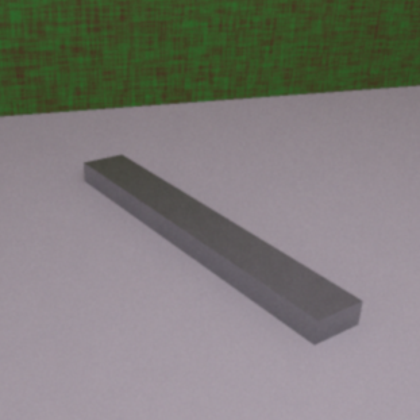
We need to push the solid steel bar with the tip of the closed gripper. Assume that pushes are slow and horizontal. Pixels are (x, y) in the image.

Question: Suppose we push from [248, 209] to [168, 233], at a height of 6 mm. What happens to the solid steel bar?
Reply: It slides, and turns counterclockwise by about 20° (seen from above).
